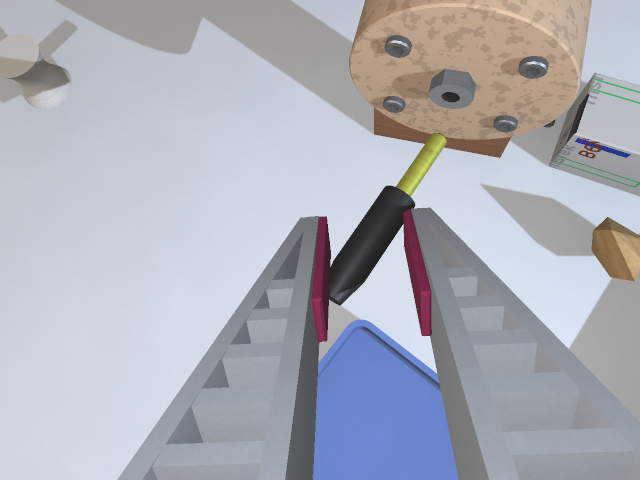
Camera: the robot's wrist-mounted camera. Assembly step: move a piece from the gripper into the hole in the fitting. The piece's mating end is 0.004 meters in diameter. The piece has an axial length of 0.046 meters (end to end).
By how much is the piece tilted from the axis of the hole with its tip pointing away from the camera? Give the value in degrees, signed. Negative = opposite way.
4

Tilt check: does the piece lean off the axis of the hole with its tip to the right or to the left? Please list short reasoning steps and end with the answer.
Tip at (440, 136)
30 mm back along its center line: (370, 239)
If it were straight, that would be at (413, 259)
The difference has a component of 46.2 px to the left
At about 4.66 px/mm, that's 46.2 / 4.66 = 9.9 mm
Its back end leans asin(9.9 / 30) = 19° that way, so its tip points to the right
Answer: right
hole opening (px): (450, 97)
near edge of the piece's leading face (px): (441, 133)
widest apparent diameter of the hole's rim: 19 px
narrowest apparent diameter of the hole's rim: 10 px
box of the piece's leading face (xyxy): [435, 132, 445, 141]
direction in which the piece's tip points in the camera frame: [0.57, -0.79, 0.24]

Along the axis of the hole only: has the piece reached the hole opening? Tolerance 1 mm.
no
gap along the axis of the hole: 11.0 mm
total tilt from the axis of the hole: 20°
